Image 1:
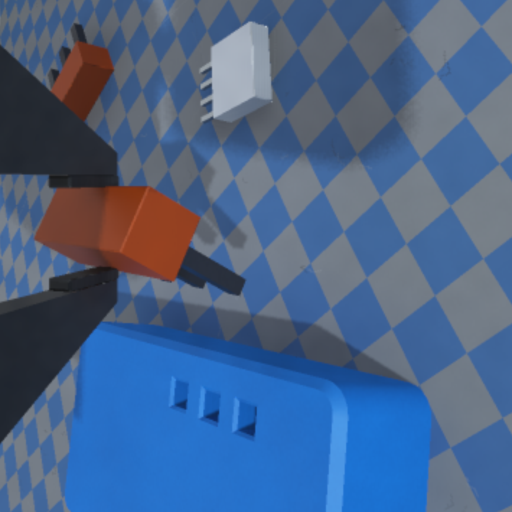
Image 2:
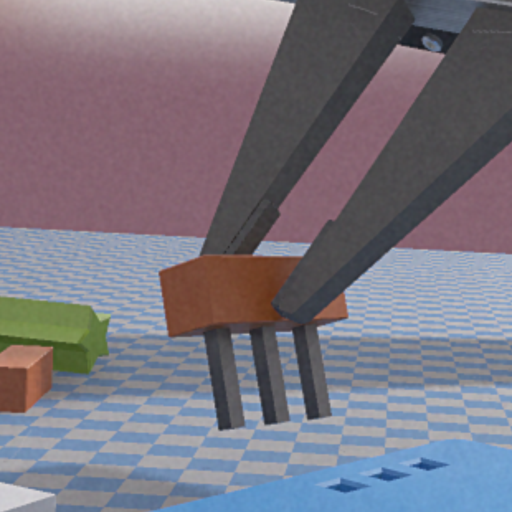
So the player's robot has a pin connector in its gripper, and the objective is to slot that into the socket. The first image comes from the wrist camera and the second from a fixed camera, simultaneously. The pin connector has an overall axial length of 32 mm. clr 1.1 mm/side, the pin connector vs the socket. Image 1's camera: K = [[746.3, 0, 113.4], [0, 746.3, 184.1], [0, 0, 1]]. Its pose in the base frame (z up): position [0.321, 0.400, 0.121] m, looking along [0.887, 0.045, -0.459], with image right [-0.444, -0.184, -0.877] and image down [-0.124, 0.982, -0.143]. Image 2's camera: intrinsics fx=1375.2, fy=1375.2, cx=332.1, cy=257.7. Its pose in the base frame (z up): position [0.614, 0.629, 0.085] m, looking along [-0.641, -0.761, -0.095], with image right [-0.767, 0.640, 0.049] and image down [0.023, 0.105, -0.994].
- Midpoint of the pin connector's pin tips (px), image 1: [201, 280]
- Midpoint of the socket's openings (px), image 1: [209, 405]
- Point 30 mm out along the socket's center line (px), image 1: [83, 404]
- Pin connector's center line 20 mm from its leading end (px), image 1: [130, 240]
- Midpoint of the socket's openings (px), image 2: [385, 474]
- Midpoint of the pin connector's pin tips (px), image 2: [277, 423]
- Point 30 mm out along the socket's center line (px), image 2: [393, 310]
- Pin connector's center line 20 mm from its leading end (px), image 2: [260, 321]
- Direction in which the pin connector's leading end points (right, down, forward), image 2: [0.17, 0.97, -0.16]
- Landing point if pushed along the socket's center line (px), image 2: [276, 447]
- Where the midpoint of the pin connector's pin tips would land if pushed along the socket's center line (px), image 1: [219, 282]
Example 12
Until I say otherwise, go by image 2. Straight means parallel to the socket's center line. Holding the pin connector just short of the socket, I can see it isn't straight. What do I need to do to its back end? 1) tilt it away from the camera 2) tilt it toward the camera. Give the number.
2
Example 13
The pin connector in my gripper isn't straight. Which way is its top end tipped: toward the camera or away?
Away from the camera.
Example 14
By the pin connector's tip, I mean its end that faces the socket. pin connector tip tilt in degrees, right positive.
13
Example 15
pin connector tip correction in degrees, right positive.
-13
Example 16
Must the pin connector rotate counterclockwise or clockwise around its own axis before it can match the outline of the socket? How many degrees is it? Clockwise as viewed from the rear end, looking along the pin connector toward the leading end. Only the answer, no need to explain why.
Counterclockwise, 2°
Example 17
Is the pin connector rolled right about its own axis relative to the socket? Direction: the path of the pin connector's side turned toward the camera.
No
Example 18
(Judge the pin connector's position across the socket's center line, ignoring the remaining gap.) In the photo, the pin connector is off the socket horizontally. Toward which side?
The left side
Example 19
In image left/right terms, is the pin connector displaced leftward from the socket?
Yes
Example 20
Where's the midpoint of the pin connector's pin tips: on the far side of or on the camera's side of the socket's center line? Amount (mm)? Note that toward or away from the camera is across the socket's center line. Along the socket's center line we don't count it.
Far side, 16 mm
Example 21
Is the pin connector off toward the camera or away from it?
away
